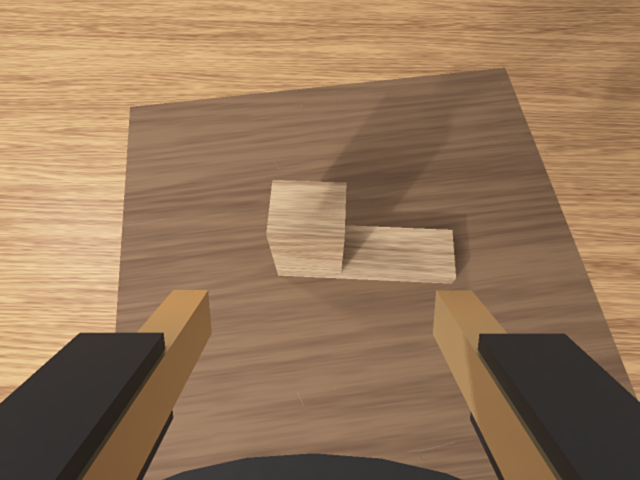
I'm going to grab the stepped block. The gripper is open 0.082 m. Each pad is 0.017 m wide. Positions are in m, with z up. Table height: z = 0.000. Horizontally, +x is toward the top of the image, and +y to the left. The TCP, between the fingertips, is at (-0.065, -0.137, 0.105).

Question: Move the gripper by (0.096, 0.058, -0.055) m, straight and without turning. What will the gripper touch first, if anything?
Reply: The stepped block

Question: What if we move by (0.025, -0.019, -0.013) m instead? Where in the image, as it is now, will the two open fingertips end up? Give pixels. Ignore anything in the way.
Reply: (269, 259) and (465, 260)

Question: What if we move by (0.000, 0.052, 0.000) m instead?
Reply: (71, 310) and (291, 310)

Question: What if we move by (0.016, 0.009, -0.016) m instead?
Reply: (202, 283) and (398, 283)

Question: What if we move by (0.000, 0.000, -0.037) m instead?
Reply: (231, 330) and (414, 331)

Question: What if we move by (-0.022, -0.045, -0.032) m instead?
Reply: (331, 381) and (529, 381)

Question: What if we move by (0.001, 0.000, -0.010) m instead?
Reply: (217, 312) and (427, 312)

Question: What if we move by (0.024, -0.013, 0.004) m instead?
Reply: (249, 246) and (464, 246)

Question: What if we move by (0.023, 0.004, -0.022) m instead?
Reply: (219, 270) and (406, 271)
